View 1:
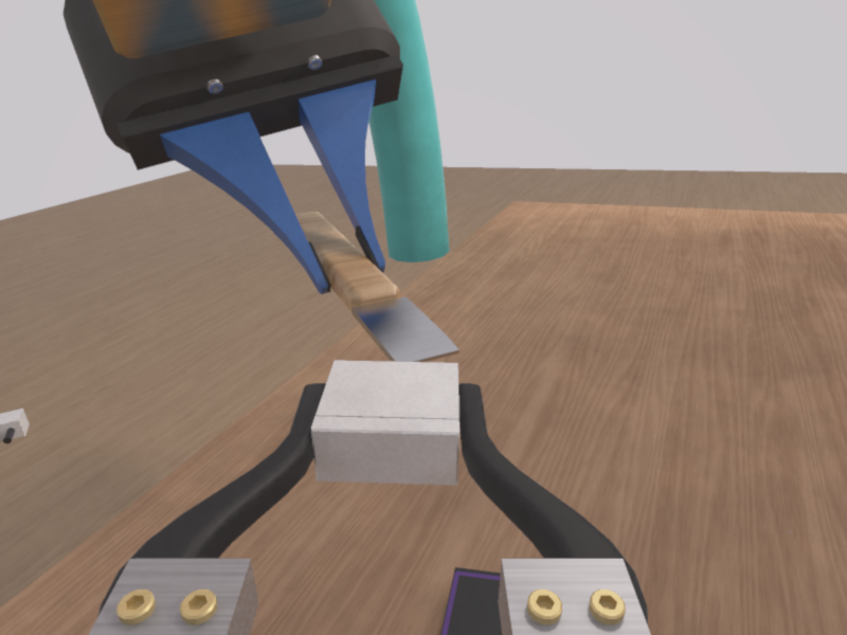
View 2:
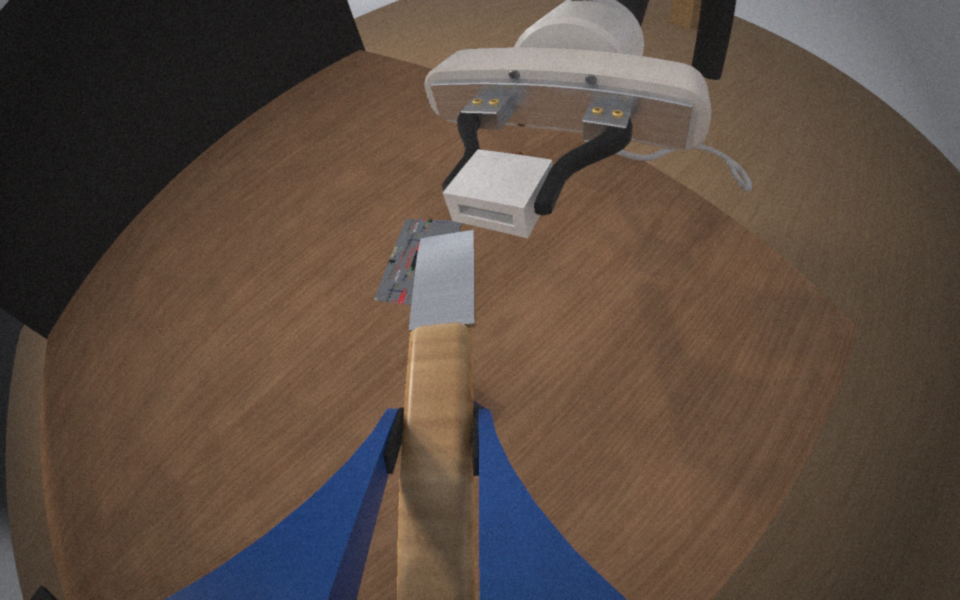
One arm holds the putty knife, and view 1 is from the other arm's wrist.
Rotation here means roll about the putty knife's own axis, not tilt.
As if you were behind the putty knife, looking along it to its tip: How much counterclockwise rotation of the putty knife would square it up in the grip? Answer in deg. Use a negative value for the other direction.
-10.2
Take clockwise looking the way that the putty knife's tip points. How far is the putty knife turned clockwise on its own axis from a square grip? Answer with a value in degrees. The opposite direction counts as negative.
-10.2
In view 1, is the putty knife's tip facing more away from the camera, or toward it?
toward
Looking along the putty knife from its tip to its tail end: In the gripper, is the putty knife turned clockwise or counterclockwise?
clockwise
